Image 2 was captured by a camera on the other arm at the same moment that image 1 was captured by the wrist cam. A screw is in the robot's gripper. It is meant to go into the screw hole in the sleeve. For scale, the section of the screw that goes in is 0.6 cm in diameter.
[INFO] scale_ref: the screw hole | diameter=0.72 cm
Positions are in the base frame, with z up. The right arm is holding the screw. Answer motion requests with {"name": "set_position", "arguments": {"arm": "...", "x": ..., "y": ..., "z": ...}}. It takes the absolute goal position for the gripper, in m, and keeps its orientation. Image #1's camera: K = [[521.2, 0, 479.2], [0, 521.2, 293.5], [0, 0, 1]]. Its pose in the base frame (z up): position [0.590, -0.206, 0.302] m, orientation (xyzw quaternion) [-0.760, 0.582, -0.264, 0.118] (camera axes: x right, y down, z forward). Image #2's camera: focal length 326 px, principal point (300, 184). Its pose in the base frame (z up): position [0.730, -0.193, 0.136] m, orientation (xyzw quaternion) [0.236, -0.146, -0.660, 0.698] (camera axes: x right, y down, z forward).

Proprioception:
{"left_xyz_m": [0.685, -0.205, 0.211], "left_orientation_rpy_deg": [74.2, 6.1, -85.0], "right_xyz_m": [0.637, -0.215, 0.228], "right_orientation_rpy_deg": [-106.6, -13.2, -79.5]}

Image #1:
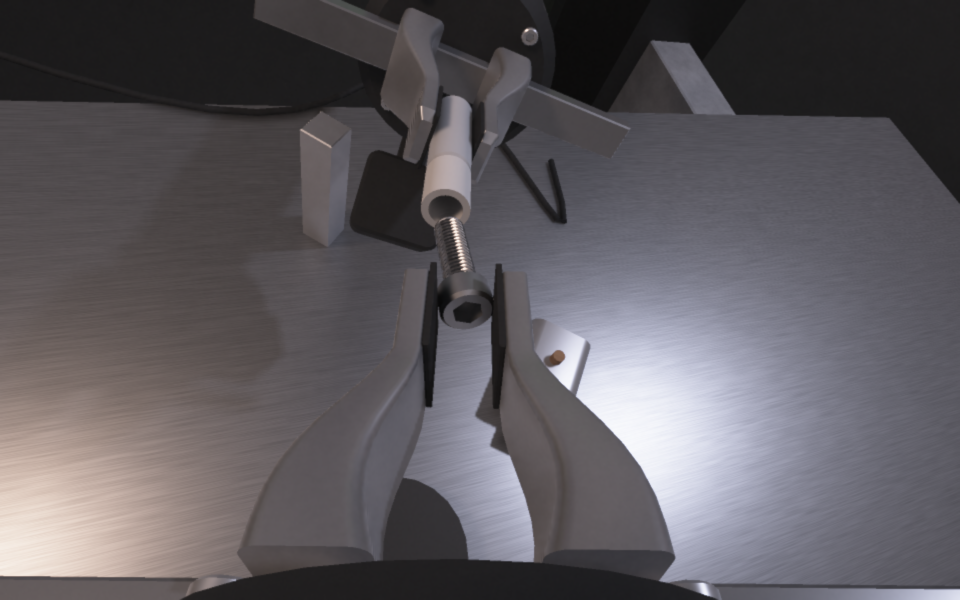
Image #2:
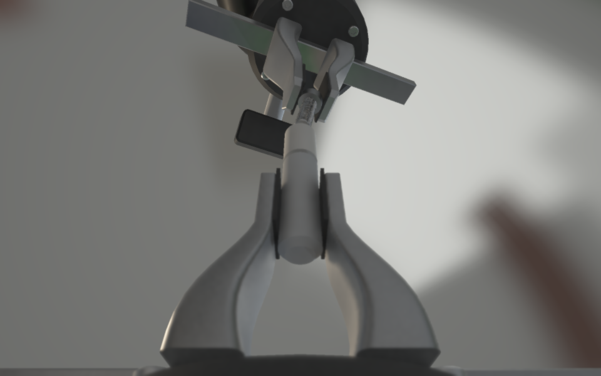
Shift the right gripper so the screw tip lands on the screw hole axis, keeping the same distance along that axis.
{"name": "set_position", "arguments": {"arm": "right", "x": 0.637, "y": -0.214, "z": 0.227}}
